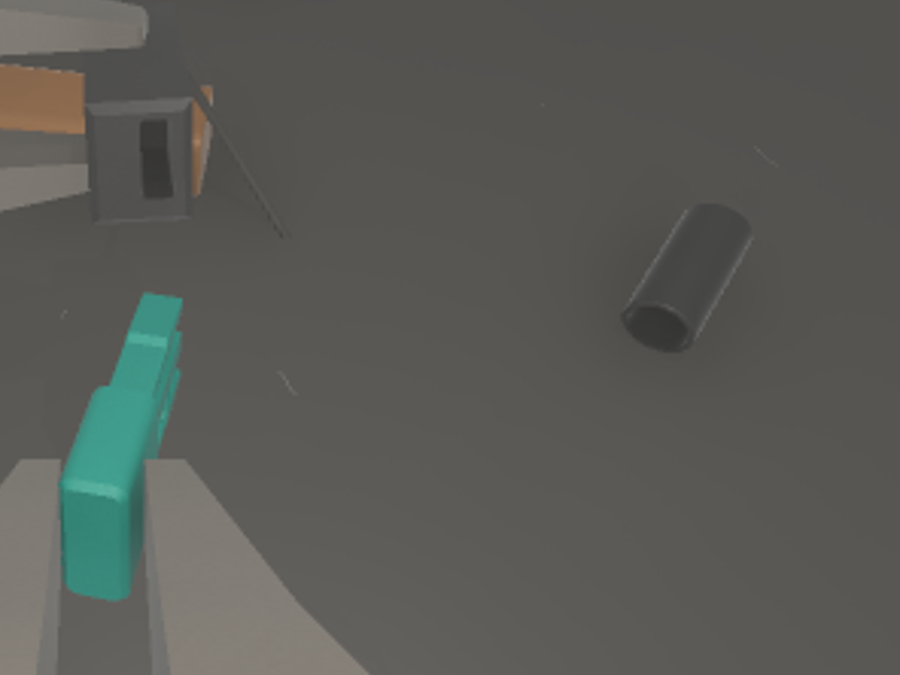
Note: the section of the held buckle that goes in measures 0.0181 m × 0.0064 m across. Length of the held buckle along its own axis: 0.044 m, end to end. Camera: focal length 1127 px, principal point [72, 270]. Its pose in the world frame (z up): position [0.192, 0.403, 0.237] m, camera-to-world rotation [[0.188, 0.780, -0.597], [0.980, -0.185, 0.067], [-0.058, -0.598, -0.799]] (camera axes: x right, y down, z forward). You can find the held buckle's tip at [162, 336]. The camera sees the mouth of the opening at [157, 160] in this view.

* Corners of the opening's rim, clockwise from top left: [139, 120], [173, 118], [174, 197], [142, 199]
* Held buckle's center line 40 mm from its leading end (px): [100, 524]
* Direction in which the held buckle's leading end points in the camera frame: [0.26, -0.57, 0.77]
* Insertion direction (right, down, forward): [0.01, -0.54, 0.84]
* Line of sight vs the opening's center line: 27 degrees
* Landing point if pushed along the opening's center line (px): [142, 148]

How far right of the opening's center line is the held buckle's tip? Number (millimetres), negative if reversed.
-2.8

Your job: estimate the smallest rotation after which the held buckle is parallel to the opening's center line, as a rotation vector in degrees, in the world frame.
[-6, -2, 14]

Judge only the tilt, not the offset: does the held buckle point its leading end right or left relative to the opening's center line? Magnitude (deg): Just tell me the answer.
Right, 15 degrees

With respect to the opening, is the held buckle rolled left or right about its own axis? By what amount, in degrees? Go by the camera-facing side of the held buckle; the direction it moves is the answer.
Right, 2 degrees

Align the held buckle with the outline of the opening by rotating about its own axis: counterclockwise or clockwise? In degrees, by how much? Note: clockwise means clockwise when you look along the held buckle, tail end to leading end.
Counterclockwise, 2 degrees

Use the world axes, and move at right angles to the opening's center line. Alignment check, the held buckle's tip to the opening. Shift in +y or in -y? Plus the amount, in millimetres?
+y, 2.8 mm

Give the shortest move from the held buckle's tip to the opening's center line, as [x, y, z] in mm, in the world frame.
[1.5, 2.8, -2.7]

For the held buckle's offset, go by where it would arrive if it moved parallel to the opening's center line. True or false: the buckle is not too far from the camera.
True

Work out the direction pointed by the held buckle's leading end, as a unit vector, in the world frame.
[-0.86, 0.42, -0.29]

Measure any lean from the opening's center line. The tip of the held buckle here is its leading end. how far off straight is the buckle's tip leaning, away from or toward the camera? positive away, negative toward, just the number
-2°

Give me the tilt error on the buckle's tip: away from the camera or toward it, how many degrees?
Toward the camera, 2°

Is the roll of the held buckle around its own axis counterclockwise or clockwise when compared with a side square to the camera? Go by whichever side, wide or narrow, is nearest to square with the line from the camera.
Counterclockwise
